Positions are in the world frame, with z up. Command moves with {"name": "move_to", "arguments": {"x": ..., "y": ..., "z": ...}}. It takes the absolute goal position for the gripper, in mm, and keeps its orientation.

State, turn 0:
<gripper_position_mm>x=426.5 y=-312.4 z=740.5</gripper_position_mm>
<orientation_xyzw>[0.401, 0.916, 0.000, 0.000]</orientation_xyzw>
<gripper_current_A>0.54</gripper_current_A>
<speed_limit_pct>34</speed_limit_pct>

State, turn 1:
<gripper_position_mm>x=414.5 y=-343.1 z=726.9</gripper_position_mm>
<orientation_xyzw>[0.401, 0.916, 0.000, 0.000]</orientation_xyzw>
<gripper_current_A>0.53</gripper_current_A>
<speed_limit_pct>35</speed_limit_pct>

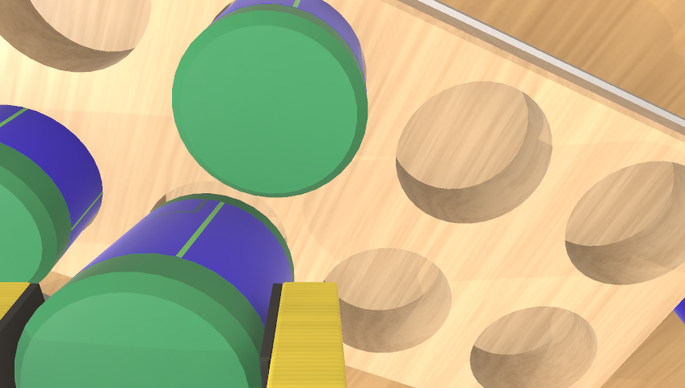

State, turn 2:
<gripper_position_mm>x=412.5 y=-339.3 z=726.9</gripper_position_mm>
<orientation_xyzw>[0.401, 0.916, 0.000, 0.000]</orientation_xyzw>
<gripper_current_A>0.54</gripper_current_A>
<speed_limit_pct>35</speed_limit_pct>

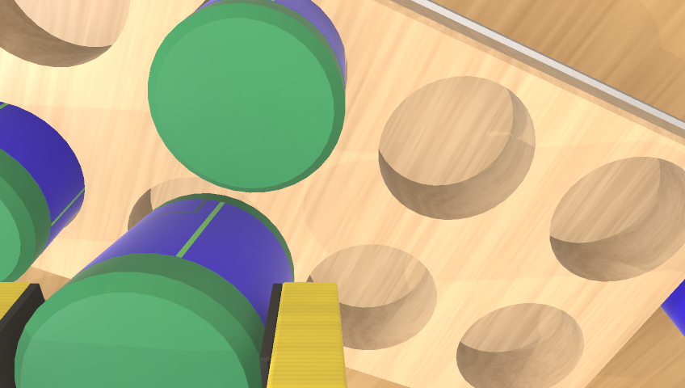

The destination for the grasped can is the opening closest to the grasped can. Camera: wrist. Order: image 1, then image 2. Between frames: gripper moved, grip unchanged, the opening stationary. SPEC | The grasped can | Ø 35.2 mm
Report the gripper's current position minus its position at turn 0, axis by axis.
x=-14.0 y=-26.9 z=-13.6

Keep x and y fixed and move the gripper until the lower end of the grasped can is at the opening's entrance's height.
{"name": "move_to", "arguments": {"x": 412.5, "y": -339.3, "z": 705.2}}
